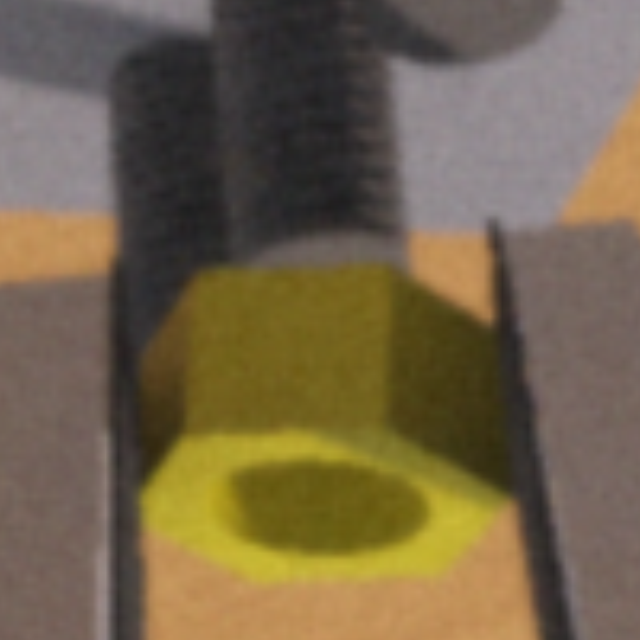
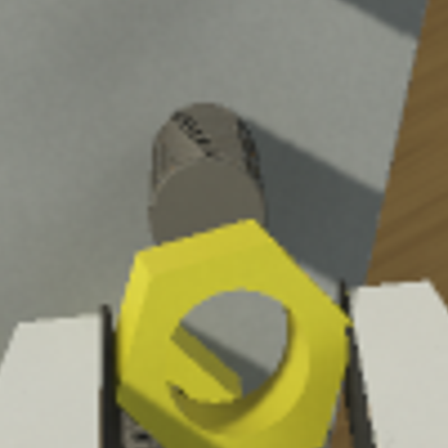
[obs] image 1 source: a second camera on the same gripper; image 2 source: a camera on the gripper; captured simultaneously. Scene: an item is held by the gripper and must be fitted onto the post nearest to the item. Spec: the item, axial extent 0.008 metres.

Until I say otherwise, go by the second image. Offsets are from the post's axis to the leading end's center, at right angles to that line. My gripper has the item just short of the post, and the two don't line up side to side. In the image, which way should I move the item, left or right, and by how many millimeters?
Left, 0.8 mm
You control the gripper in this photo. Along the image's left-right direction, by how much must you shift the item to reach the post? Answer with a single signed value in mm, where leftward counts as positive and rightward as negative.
+0.8 mm
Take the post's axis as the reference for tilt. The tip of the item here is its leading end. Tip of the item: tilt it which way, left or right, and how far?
8° to the right
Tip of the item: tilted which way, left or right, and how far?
8° to the left
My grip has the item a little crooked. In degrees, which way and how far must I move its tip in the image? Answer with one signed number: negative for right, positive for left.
-8°
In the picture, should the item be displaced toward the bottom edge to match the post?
No
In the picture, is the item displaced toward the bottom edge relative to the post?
Yes
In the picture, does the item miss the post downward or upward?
It misses downward in the picture.
